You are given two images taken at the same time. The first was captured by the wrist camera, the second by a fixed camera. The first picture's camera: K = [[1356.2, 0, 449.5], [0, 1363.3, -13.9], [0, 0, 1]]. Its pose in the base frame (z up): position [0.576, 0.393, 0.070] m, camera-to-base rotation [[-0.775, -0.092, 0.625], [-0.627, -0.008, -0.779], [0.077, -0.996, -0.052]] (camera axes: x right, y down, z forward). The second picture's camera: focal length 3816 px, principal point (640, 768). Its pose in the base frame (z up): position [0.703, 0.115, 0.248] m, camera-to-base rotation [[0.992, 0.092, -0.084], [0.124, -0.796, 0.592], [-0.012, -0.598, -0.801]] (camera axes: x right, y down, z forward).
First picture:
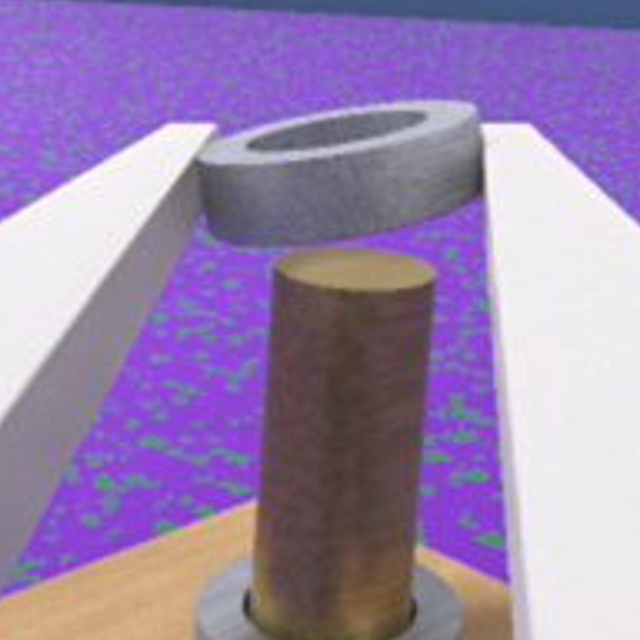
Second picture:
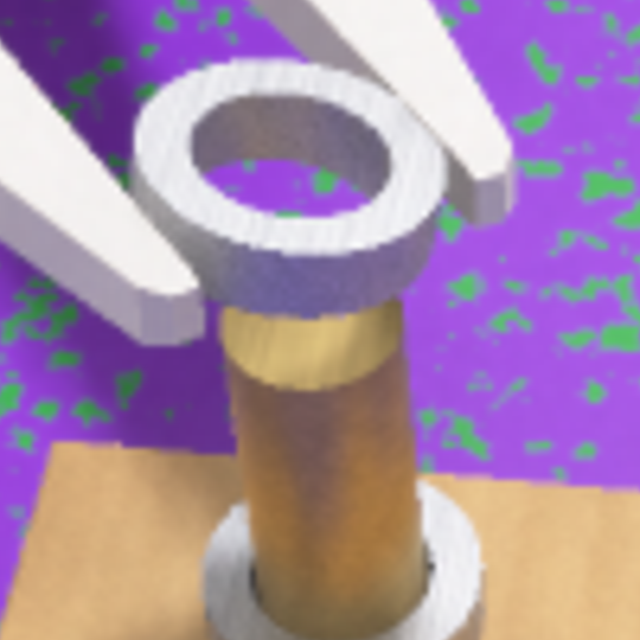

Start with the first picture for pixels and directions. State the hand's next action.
Swing the held collar's back end 13 deg right, pivoting on its leading end. Move the held collar 1 mm right and 5 mm to the far side. Then slide it straight on.
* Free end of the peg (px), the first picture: (355, 266)
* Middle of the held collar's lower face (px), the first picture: (349, 206)
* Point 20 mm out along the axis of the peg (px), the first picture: (372, 30)
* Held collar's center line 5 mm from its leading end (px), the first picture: (339, 146)
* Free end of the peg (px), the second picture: (312, 321)
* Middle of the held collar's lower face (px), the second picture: (281, 222)
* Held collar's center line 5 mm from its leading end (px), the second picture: (289, 168)
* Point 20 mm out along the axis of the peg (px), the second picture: (289, 124)
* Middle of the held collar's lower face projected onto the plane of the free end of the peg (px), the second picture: (288, 279)
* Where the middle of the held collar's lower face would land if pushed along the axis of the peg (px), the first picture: (344, 281)
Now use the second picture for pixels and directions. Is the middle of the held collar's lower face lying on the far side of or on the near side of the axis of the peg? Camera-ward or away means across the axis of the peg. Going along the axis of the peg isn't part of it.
Far side
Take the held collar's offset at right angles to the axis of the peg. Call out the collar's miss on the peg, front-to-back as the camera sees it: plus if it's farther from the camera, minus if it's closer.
+5 mm
